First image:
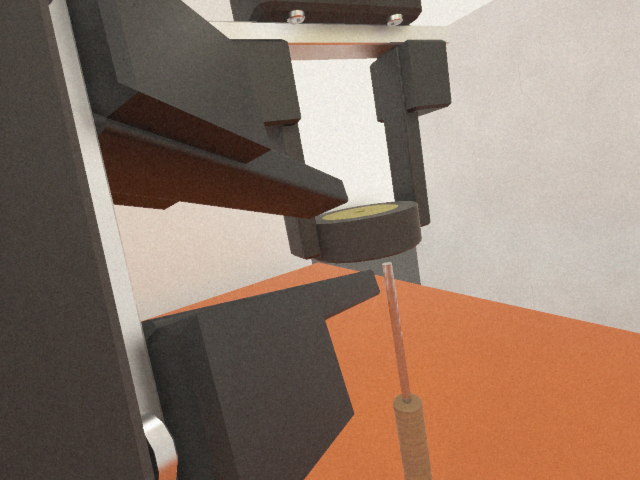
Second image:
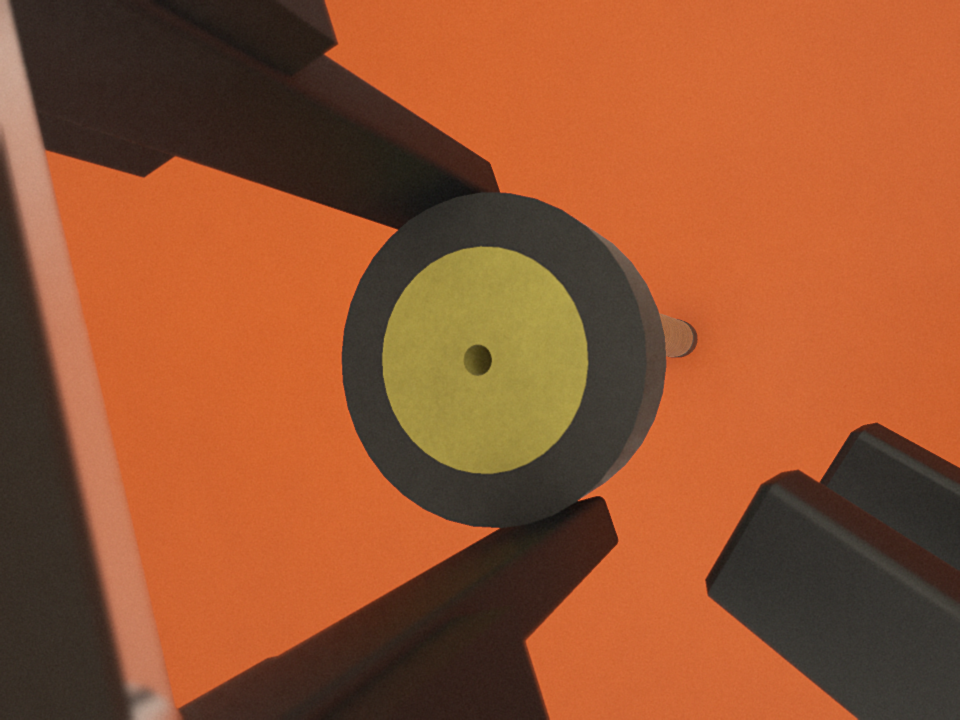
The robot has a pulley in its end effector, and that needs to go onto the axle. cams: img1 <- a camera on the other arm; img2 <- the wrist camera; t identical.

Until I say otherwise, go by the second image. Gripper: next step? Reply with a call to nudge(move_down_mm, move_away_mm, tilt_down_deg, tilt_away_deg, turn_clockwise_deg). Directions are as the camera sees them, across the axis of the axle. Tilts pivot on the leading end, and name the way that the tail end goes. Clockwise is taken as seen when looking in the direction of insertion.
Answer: nudge(-6.7, -0.9, 0, 0, 0)
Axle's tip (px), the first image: (387, 263)
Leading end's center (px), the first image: (365, 247)
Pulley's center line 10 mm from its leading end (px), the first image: (361, 220)
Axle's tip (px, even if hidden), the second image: (547, 314)
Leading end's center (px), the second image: (518, 360)
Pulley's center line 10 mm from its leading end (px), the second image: (488, 360)
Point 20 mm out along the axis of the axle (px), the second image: (490, 304)
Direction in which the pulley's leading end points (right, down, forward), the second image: [0.43, 0.00, 0.90]
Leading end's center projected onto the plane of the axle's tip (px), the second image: (536, 360)
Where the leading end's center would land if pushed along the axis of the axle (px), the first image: (368, 266)
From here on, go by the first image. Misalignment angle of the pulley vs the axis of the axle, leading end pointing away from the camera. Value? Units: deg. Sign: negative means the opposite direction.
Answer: 0
